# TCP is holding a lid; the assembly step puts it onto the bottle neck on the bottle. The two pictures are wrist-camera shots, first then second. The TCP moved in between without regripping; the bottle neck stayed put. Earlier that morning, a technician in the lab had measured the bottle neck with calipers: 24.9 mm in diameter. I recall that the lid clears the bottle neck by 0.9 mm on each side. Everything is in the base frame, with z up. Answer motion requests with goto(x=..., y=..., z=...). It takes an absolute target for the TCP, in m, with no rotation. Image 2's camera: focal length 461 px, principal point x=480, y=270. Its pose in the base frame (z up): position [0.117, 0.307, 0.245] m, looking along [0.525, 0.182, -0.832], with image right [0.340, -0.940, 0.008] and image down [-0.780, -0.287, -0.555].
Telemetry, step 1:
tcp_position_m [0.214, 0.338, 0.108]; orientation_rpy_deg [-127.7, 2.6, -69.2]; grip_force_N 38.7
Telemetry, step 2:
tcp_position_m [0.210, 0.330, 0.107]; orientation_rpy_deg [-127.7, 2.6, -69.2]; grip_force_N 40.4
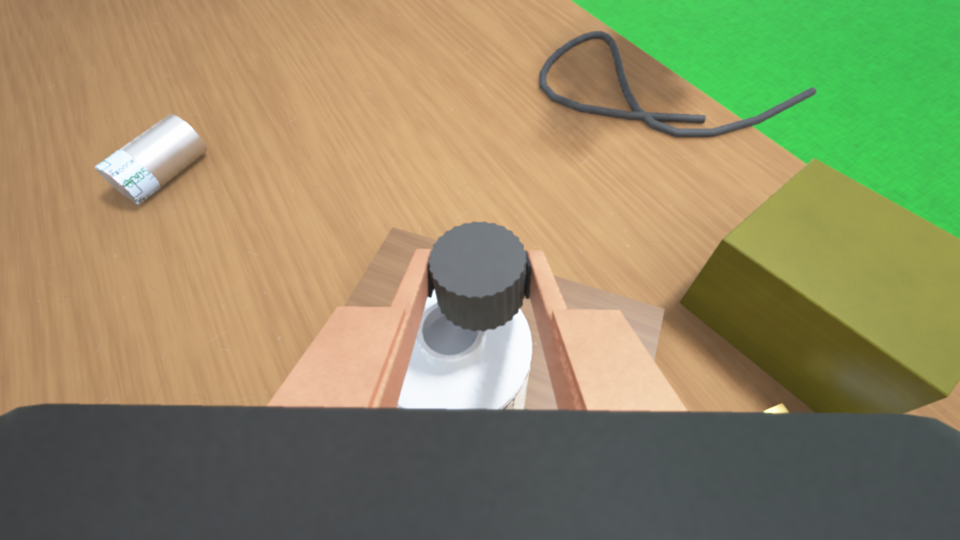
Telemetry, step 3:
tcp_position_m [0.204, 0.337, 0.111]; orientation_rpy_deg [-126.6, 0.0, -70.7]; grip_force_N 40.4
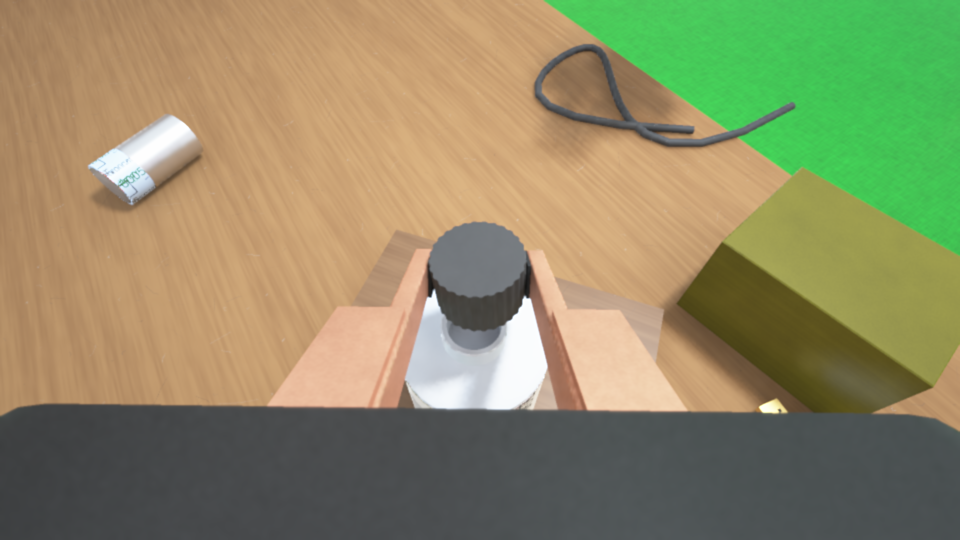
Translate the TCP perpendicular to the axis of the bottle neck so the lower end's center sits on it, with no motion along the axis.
goto(x=0.200, y=0.338, z=0.111)
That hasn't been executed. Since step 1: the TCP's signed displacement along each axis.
[-0.010, -0.001, 0.003]
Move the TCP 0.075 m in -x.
goto(x=0.129, y=0.337, z=0.111)
